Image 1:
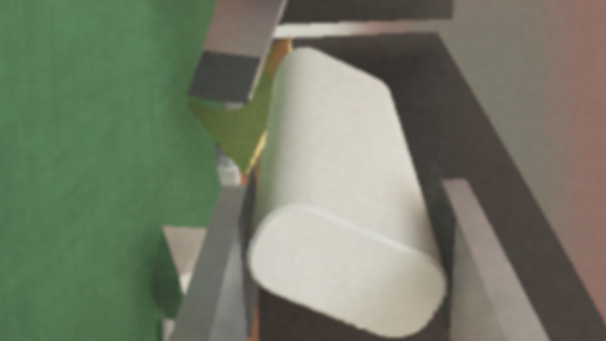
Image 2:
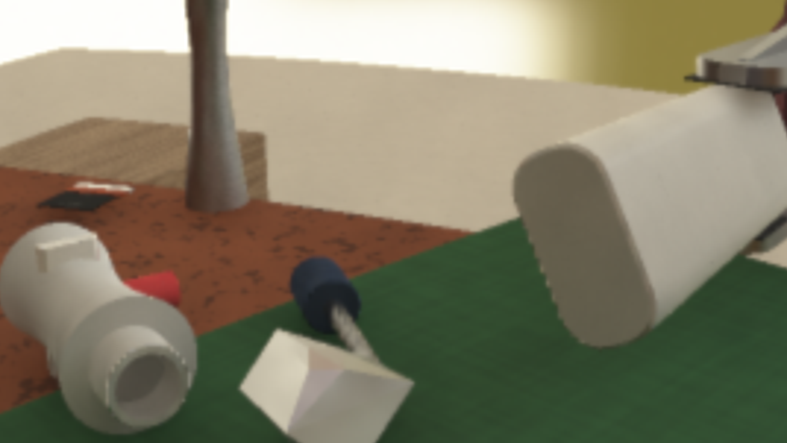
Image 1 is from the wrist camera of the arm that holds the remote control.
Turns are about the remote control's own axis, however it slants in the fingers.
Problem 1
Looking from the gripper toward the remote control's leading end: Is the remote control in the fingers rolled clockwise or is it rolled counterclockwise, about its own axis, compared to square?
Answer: clockwise
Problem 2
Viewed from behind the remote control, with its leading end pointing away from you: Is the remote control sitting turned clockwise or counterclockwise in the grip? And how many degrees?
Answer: clockwise, 27°
